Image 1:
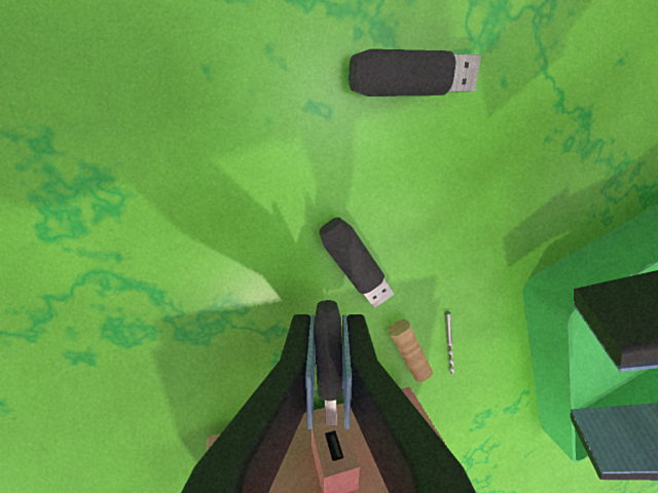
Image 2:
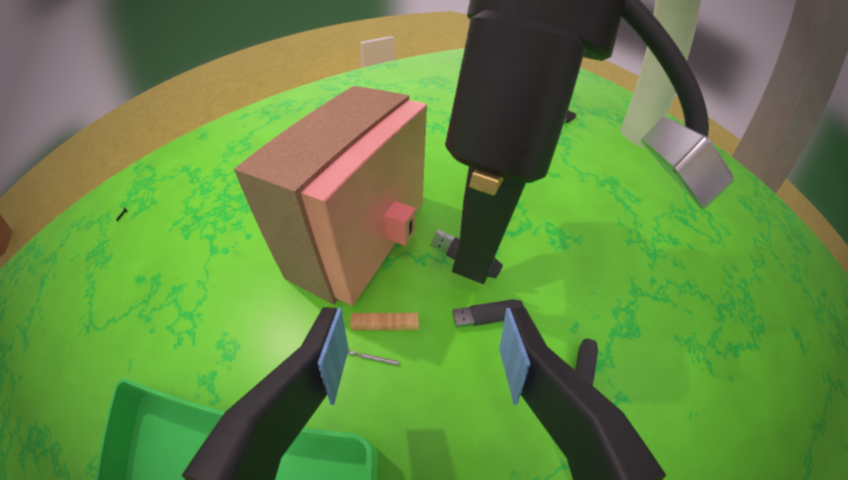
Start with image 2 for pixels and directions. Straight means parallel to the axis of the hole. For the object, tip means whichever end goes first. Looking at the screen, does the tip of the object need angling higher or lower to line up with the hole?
Lower

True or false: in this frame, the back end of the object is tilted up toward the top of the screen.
False

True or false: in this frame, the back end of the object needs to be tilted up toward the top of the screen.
True

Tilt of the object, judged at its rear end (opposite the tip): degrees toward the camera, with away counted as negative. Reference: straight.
-8°

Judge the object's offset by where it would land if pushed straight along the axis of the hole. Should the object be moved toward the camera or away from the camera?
toward the camera

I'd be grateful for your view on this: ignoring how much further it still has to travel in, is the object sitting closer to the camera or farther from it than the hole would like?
farther

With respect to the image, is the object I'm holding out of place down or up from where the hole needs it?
down

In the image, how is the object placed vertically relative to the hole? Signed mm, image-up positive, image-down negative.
-1.0 mm

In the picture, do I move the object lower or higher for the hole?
Move it higher in the picture.
